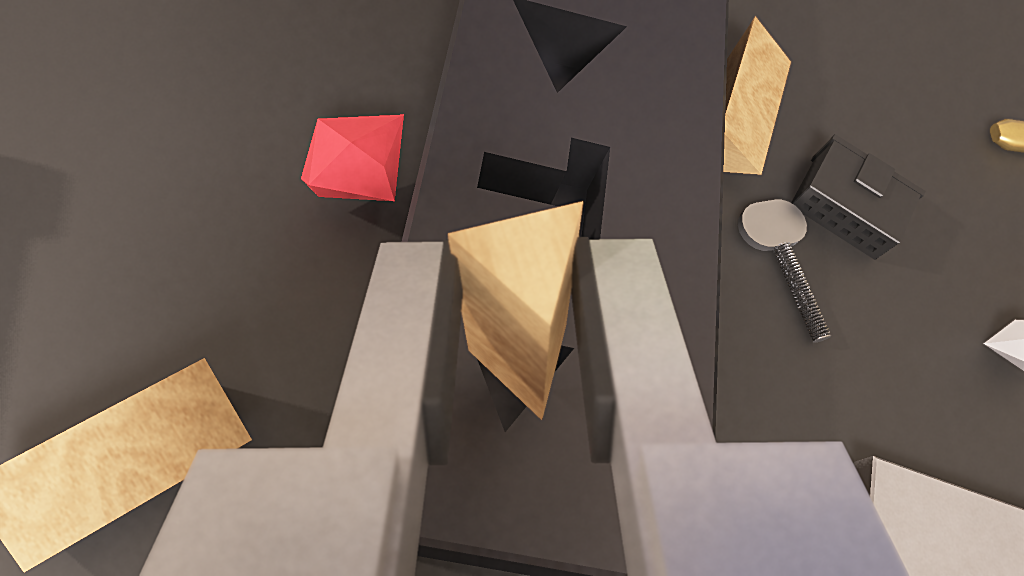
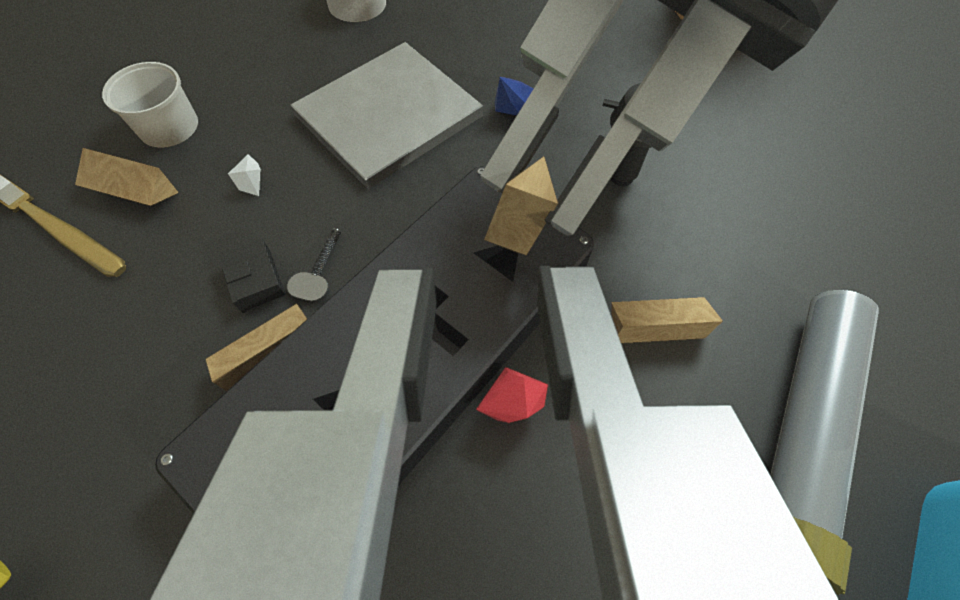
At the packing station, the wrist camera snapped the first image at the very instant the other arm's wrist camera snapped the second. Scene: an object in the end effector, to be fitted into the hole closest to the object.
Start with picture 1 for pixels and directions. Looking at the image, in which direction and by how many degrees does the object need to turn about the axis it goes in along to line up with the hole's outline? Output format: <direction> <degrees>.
clockwise 23
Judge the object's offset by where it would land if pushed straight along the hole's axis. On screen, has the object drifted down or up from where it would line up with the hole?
Down
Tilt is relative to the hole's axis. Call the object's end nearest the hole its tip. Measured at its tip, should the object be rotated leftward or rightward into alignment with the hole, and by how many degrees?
Leftward, 12°
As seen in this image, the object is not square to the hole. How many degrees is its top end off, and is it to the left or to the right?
12 degrees, to the left
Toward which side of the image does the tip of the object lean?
Right
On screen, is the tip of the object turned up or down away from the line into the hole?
down
